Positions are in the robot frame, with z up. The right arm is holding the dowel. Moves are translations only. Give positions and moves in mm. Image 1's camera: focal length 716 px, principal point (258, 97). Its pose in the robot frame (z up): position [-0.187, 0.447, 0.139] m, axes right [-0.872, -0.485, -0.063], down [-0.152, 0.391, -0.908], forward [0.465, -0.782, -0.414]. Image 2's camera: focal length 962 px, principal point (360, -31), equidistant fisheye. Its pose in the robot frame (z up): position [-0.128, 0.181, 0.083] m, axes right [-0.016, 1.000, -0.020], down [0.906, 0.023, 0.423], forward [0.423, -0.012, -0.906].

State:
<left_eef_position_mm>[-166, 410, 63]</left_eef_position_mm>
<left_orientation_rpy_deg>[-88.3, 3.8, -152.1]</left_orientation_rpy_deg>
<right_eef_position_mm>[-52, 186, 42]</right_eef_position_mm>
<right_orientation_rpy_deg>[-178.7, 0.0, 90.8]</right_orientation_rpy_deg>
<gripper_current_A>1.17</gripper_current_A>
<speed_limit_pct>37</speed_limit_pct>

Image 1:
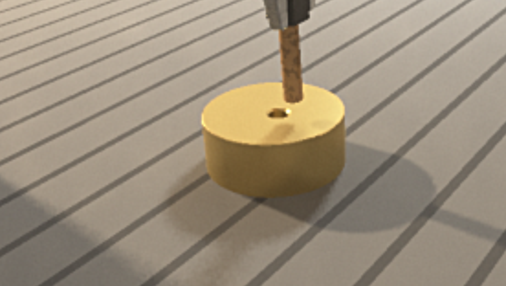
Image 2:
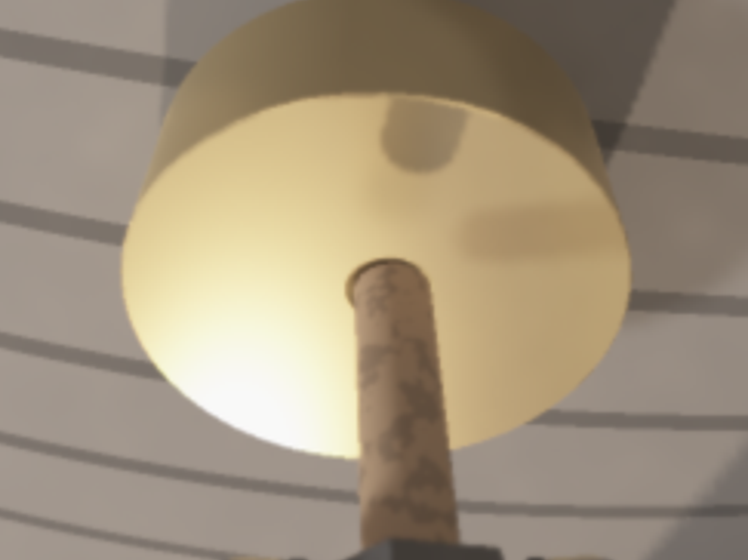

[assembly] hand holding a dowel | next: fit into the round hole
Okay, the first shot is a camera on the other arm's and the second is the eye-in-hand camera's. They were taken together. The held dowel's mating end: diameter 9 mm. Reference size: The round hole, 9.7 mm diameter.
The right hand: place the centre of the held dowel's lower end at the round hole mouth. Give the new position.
[-44, 186, 33]
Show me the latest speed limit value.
37%
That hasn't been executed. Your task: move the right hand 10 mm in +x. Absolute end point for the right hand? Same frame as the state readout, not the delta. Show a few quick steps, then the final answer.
Now at [-52, 186, 42]
Move by [10, 0, 0]
x: -52 + 10 = -42
y: 186 + 0 = 186
z: 42 + 0 = 42
Final answer: [-42, 186, 42]
